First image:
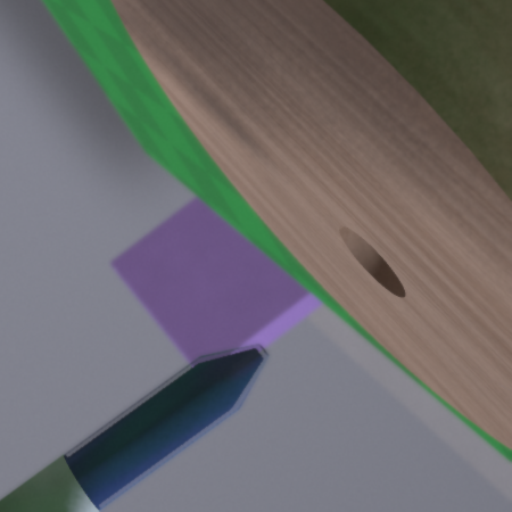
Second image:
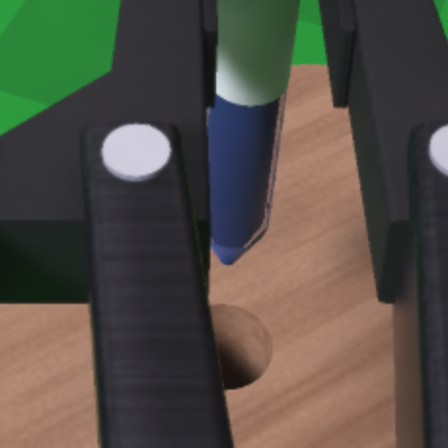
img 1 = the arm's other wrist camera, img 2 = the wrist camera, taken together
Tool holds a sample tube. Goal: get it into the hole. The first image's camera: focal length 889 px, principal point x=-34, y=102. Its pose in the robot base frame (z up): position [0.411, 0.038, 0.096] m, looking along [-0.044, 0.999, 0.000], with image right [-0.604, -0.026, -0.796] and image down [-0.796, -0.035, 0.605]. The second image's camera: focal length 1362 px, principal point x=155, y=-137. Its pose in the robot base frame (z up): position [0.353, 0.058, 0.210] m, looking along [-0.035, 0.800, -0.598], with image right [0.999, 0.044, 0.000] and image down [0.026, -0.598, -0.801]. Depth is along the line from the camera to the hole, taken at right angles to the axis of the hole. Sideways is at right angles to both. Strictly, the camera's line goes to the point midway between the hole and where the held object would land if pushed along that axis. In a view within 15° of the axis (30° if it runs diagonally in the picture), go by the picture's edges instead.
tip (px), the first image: x=264, y=349
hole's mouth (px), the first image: x=371, y=261
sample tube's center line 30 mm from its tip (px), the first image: x=78, y=484
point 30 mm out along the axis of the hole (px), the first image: x=191, y=398
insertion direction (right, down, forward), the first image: [0.80, -0.60, 0.00]
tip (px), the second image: x=227, y=257
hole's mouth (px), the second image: x=223, y=345
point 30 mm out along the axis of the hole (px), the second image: x=232, y=179
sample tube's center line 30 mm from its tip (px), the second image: x=248, y=70
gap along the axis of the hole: 0.0185 m
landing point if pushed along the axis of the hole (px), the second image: x=222, y=355
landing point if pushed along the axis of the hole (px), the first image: x=376, y=264
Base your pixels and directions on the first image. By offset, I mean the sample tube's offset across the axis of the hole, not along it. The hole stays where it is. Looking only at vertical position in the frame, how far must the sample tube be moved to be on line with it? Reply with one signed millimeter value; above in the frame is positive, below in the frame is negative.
+0.7 mm
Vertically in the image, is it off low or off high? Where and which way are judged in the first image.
Low
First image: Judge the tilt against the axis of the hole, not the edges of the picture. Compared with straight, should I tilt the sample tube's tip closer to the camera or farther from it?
Closer to the camera.
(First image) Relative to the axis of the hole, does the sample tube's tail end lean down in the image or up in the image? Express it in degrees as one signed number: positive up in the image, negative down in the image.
1
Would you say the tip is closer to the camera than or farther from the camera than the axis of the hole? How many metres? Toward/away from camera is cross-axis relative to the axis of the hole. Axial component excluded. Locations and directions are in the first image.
closer, 0.0012 m
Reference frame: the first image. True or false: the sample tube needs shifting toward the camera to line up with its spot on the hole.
False
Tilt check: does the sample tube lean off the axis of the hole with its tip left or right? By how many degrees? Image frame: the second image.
left, 2°
